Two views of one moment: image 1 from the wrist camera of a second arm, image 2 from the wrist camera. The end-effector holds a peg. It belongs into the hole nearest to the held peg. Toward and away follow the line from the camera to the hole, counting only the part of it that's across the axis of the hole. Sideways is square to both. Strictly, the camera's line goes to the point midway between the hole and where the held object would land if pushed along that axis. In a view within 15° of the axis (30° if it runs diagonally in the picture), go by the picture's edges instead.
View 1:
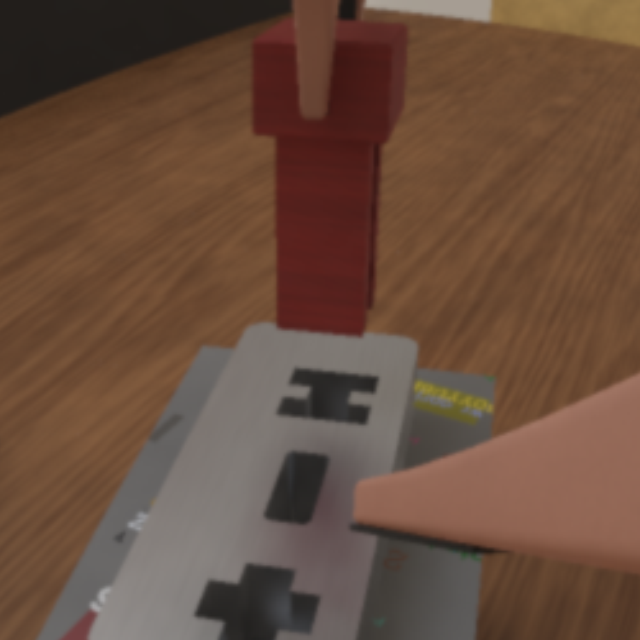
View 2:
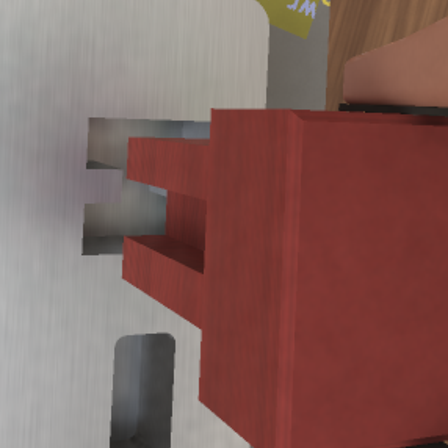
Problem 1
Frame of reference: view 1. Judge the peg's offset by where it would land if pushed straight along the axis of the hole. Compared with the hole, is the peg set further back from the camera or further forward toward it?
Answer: Further forward

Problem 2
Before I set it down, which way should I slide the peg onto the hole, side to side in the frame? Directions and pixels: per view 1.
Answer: Right
